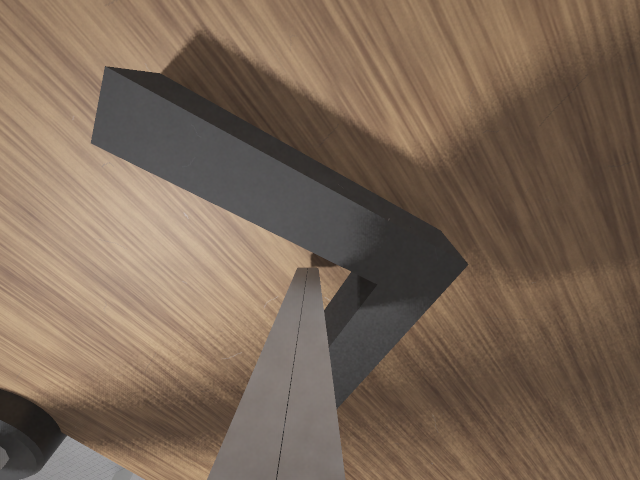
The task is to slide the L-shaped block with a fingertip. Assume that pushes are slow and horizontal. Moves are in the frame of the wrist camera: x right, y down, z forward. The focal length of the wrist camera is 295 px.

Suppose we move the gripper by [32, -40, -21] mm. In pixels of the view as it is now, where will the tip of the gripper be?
[377, 189]

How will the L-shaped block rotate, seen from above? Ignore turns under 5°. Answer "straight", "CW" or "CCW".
straight
